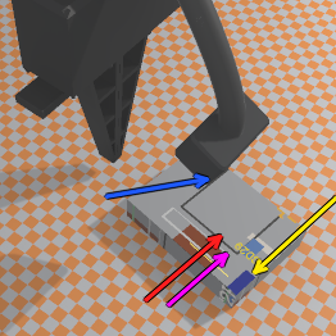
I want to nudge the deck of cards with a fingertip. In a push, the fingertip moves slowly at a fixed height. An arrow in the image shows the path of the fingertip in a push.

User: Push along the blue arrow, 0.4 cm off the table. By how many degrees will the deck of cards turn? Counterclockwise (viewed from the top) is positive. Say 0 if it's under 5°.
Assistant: -21
